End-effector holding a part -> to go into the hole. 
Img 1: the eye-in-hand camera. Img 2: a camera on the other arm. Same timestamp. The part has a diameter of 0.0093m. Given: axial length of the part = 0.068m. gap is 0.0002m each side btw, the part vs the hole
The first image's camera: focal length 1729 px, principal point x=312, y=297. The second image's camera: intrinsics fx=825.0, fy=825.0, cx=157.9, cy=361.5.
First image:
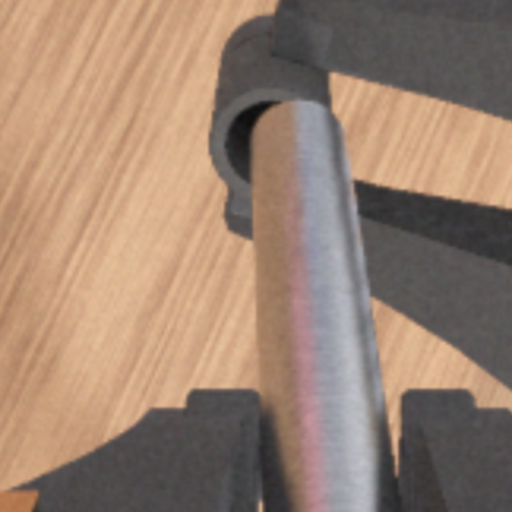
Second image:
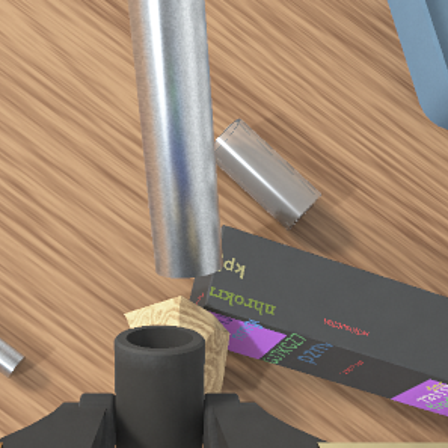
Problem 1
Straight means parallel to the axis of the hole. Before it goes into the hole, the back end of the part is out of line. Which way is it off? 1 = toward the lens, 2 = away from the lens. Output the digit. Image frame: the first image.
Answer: 2
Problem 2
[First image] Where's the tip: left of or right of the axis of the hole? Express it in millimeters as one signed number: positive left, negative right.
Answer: -3
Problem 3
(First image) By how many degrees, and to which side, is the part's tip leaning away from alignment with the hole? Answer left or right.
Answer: 2 degrees, left
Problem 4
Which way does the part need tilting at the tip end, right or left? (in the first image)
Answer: Right
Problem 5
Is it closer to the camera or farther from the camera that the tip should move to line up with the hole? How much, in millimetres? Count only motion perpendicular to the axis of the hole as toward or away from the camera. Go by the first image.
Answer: 3 mm farther
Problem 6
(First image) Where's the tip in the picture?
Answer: x=298, y=144
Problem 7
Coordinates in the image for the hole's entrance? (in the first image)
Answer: x=271, y=145
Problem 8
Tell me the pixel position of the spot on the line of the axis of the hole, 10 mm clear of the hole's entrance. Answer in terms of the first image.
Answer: x=270, y=176
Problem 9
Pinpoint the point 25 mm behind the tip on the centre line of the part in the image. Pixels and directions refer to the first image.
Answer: x=309, y=266
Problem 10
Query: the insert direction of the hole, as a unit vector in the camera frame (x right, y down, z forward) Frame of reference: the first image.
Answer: [-0.01, -0.38, 0.92]
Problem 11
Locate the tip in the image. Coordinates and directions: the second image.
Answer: x=189, y=267
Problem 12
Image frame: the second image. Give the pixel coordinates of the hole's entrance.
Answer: x=159, y=337
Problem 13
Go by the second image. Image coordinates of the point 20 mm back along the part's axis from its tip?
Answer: x=176, y=117
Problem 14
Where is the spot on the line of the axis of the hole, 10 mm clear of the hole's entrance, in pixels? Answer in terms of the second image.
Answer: x=159, y=269
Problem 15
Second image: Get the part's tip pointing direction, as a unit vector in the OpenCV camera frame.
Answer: [0.10, 0.91, 0.39]
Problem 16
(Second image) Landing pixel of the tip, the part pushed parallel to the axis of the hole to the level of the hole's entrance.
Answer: x=188, y=341
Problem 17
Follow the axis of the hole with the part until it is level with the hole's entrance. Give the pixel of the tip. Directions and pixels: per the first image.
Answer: x=298, y=113
